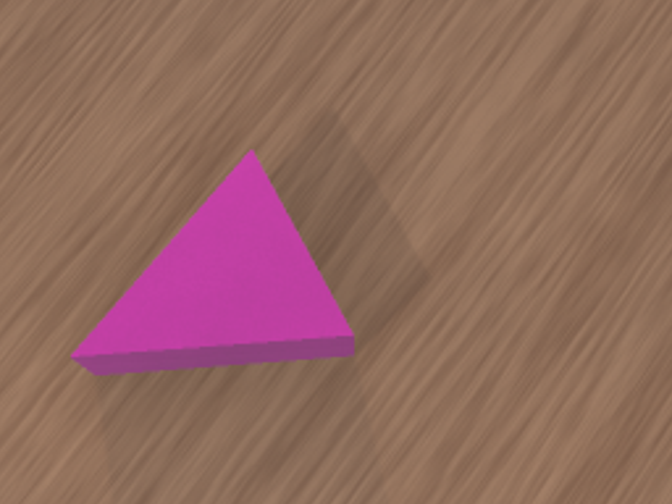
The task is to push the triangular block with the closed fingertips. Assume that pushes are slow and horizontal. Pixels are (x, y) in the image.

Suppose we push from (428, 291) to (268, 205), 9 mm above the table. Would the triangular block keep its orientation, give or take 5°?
No.
